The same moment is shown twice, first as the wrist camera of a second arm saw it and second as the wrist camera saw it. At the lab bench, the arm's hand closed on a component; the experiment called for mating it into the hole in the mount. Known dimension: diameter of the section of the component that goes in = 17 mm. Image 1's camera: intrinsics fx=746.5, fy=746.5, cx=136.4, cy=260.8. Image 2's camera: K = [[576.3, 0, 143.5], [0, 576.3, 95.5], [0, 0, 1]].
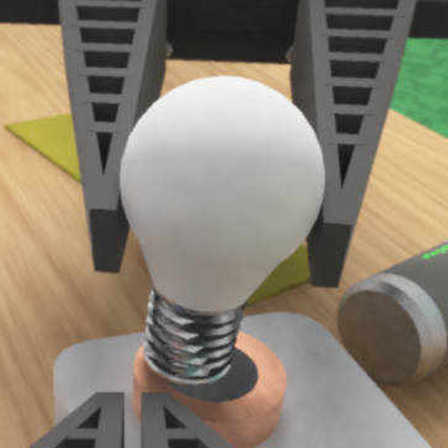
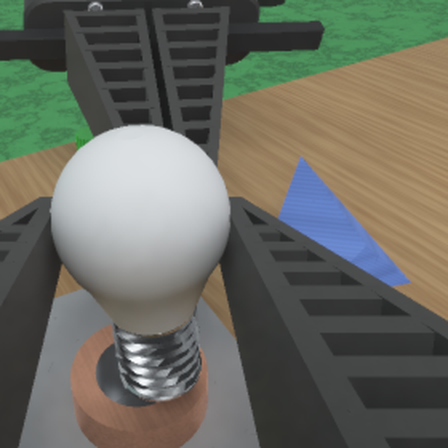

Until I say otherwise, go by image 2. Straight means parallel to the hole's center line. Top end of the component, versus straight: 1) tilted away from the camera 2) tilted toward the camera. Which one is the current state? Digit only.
1
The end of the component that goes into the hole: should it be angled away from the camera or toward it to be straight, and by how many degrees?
Away from the camera, 2°
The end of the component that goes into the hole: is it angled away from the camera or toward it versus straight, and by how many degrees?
Toward the camera, 2°
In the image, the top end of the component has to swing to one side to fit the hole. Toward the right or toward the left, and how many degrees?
Toward the right, 4°
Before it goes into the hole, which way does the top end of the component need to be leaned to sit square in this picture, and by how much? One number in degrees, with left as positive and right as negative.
-4°
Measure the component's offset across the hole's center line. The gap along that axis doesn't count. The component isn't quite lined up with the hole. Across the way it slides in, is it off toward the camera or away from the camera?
toward
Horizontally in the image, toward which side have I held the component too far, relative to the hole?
The right.
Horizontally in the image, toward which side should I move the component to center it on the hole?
The left.
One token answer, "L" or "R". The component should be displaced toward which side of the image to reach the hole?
L
